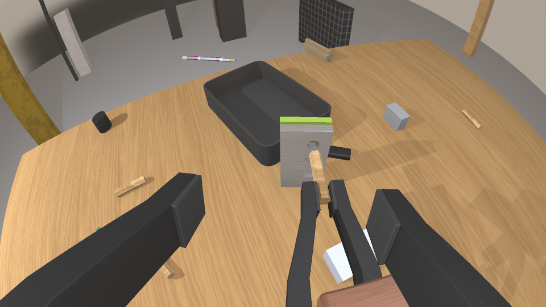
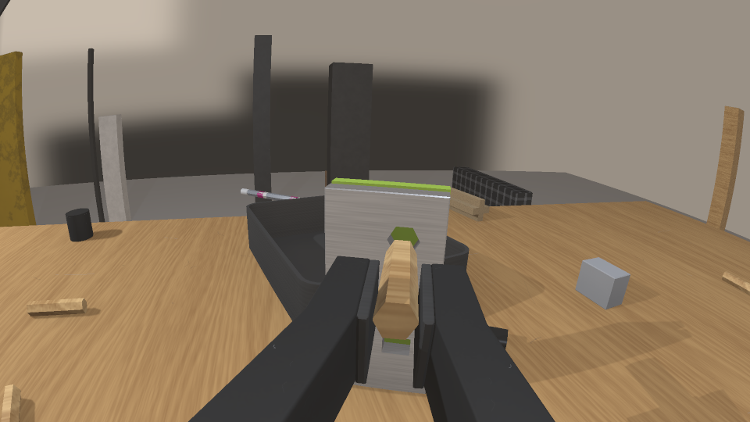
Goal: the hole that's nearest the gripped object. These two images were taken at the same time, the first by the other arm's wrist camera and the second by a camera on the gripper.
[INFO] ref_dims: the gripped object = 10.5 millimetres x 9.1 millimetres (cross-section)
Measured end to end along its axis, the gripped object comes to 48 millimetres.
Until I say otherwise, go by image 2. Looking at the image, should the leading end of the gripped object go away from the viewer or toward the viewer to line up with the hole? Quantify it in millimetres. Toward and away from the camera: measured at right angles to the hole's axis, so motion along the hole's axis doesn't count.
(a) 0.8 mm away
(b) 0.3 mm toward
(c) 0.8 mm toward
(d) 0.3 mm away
c

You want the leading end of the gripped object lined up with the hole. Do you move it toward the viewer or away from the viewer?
Toward

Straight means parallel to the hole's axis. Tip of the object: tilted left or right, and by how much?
Left by 3°

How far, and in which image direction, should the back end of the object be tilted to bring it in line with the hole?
3° to the left

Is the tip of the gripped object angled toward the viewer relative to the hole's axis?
No

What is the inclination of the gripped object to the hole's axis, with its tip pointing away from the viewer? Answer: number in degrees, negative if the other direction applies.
5
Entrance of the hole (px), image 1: (313, 145)
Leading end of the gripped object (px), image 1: (314, 154)
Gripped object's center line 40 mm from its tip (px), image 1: (322, 192)
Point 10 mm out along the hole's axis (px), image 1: (314, 153)
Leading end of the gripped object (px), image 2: (401, 253)
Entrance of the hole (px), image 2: (403, 240)
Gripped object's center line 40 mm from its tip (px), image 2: (397, 306)
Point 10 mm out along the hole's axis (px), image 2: (400, 251)
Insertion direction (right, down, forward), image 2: [0.17, -0.28, 0.94]
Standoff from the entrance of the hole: 9.6 mm
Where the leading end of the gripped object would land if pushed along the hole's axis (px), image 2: (404, 243)
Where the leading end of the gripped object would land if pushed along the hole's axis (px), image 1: (313, 145)
